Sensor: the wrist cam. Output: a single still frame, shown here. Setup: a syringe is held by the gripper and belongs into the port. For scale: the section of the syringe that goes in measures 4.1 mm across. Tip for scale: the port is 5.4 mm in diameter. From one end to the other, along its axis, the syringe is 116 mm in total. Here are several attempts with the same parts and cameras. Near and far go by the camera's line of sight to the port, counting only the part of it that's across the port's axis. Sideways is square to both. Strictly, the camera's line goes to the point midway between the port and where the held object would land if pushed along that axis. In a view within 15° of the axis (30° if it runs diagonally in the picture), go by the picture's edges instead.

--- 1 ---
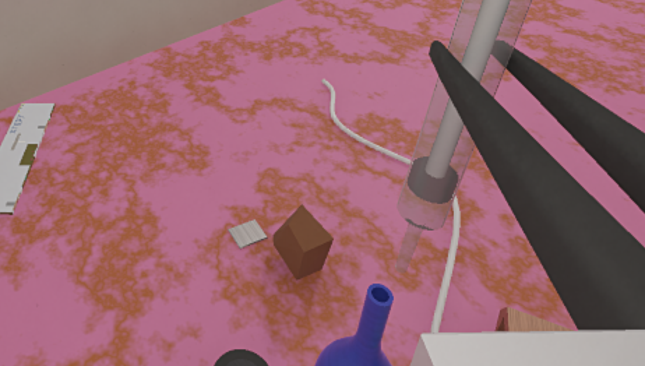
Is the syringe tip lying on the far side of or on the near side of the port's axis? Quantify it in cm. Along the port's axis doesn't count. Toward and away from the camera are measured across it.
Far side, 0.22 cm
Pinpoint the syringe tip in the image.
[400, 268]
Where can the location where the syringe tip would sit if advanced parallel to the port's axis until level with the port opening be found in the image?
[393, 294]

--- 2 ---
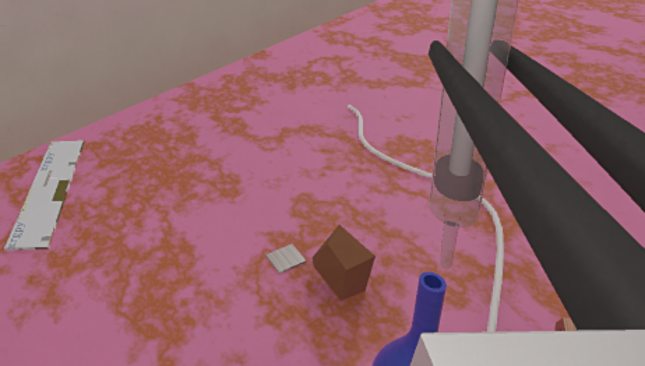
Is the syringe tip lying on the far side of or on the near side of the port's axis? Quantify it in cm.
Near side, 0.08 cm
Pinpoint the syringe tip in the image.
[445, 264]
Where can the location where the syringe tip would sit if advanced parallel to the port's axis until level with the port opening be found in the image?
[441, 286]

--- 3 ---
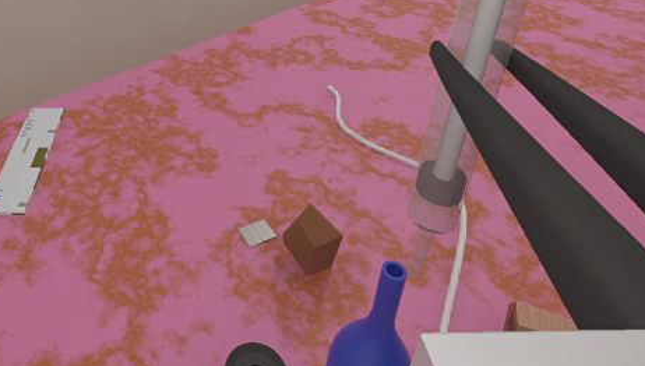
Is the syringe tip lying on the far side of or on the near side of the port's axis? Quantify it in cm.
Near side, 0.90 cm
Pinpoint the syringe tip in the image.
[414, 275]
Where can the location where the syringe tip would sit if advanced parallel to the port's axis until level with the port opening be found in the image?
[407, 299]

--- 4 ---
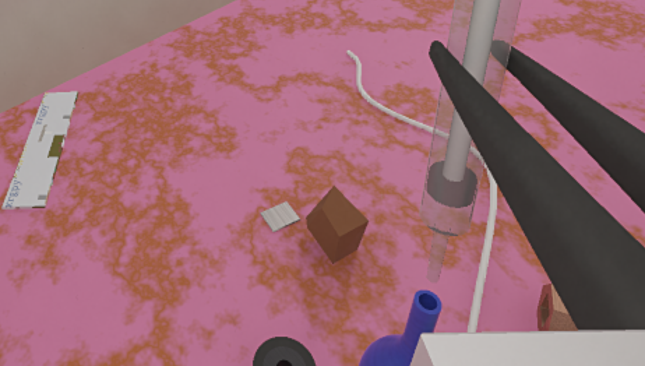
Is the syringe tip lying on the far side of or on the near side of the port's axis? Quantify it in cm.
Far side, 0.10 cm
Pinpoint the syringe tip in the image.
[432, 278]
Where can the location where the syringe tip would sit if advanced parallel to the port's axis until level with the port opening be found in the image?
[426, 297]

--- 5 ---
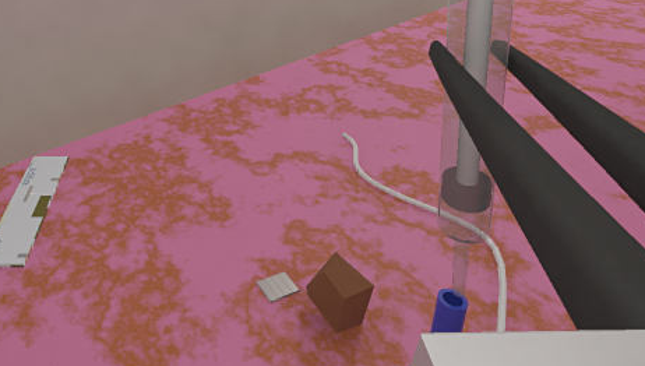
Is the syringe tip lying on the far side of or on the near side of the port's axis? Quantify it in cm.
Far side, 0.14 cm
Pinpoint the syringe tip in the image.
[458, 292]
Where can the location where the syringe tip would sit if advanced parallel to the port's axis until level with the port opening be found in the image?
[457, 297]

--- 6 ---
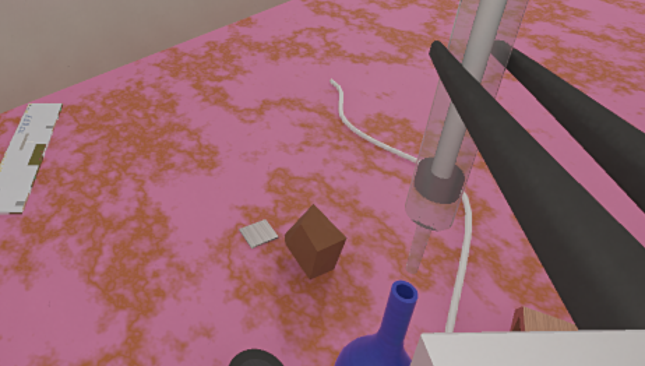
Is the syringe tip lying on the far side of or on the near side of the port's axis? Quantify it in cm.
0.00 cm
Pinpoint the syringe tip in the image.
[411, 269]
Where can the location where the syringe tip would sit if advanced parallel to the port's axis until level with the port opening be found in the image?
[404, 291]

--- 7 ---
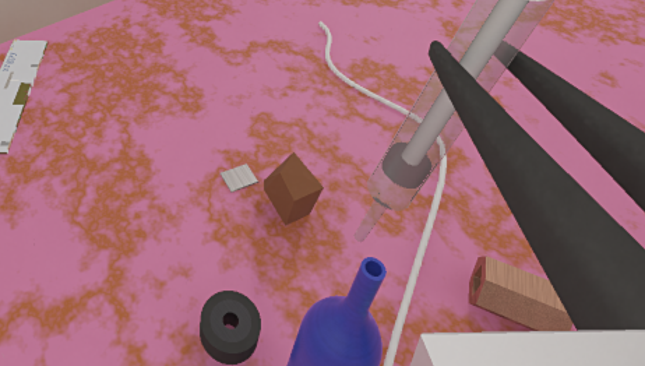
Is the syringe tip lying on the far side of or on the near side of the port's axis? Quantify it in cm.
Far side, 0.28 cm
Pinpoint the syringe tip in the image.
[359, 237]
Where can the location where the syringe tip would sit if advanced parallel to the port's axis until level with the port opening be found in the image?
[354, 249]

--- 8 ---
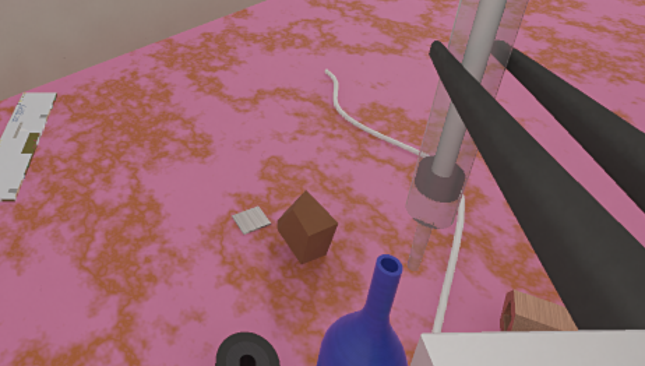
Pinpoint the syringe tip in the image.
[412, 266]
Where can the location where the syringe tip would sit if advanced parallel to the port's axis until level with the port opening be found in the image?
[411, 272]
